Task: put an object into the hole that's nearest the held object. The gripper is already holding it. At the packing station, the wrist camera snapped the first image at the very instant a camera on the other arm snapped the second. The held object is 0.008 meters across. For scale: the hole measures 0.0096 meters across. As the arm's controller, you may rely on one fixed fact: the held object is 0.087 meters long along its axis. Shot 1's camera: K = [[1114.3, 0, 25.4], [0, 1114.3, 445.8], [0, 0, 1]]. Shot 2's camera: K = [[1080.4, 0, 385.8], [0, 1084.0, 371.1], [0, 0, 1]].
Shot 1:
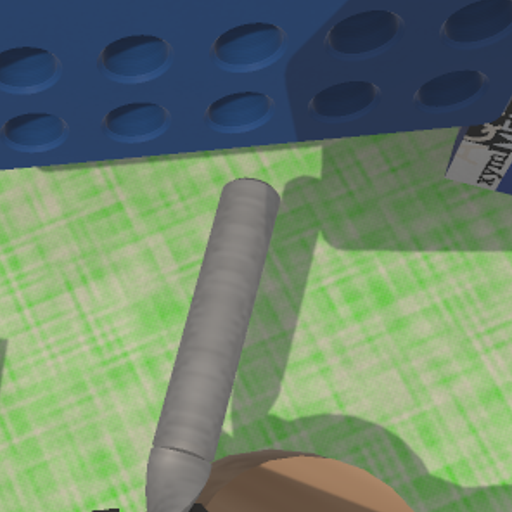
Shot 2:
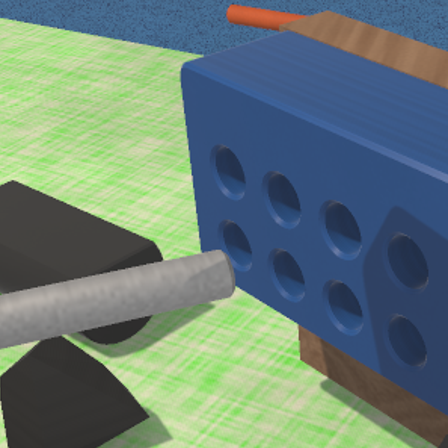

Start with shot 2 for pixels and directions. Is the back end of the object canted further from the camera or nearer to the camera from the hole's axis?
Further

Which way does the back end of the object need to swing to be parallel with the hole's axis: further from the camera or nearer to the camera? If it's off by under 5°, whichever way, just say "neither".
Nearer

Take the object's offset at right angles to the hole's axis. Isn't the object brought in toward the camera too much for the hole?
No

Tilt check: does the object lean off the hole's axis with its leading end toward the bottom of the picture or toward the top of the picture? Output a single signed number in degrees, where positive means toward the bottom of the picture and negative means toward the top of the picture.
12

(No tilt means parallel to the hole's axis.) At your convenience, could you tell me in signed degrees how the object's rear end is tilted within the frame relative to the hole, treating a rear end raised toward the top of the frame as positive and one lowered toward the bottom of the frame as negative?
+12°

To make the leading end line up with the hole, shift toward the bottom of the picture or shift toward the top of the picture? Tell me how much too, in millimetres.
1.3 mm down

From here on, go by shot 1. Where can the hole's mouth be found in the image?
(248,48)

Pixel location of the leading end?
(252,191)

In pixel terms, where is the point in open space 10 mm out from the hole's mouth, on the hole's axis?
(256,109)

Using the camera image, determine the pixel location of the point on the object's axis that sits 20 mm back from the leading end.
(217,322)

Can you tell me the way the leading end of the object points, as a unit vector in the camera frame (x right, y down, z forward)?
[0.28, -0.92, 0.27]

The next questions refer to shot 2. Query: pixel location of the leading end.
(229,272)

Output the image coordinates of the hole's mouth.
(339,230)

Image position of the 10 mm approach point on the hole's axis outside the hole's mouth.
(295,250)

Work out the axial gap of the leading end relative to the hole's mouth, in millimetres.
22.7

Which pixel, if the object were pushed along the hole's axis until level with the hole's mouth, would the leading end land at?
(332,225)

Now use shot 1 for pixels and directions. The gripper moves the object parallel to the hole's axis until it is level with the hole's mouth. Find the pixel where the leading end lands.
(235,48)

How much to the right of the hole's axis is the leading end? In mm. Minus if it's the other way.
-1.9
